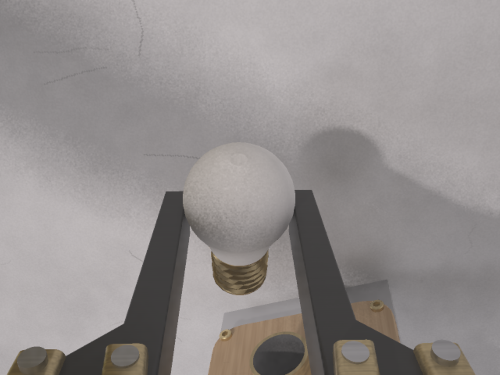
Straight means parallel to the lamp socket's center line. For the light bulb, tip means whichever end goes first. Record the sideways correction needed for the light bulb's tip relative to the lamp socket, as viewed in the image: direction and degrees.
Right, 13°
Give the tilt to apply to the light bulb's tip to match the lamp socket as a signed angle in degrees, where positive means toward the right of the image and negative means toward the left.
+13°
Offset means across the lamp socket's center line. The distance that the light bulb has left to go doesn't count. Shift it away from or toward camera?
Toward
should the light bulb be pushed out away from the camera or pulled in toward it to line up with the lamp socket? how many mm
pulled in toward the camera, 3 mm
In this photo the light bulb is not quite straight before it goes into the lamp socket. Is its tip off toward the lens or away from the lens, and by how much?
Away from the lens, 26°
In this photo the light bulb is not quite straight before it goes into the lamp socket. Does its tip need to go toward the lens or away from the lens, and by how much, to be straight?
Toward the lens, 26°
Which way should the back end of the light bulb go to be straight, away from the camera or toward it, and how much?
Away from the camera, 26 degrees.
